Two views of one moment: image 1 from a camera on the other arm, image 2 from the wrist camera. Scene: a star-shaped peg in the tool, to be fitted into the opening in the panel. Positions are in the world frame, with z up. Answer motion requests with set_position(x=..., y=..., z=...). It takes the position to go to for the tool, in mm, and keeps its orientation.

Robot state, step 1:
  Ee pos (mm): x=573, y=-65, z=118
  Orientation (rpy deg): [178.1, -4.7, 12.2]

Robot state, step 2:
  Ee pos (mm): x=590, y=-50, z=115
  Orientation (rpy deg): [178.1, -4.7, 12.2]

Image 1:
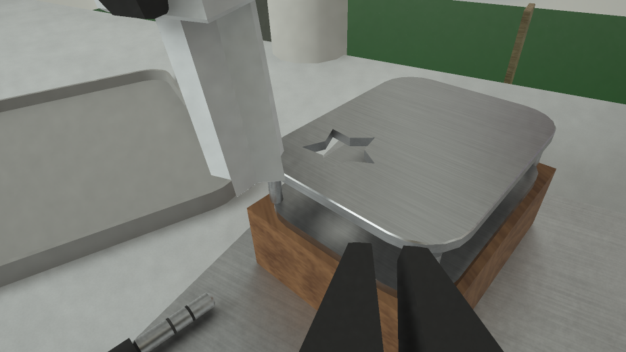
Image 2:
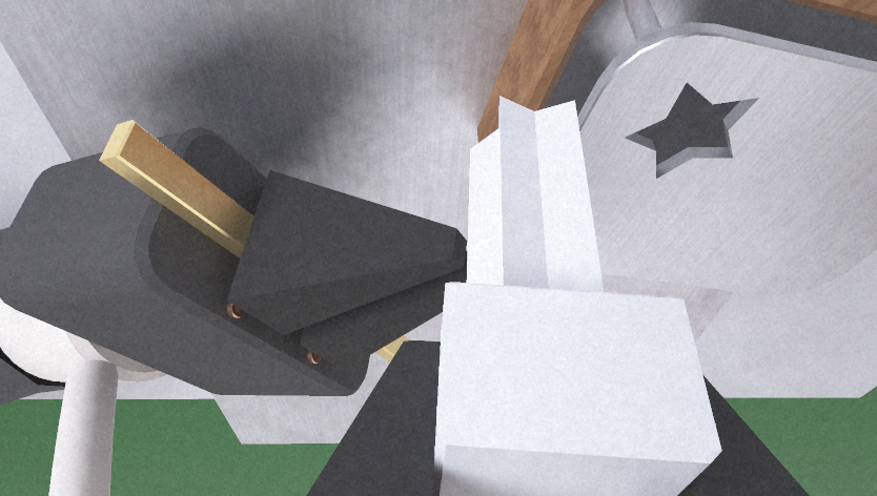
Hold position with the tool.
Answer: set_position(x=590, y=-50, z=115)
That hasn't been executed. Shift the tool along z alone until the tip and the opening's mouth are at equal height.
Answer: set_position(x=590, y=-50, z=104)
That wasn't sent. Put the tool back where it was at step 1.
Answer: set_position(x=573, y=-65, z=118)
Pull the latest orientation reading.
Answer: [178.1, -4.7, 12.2]
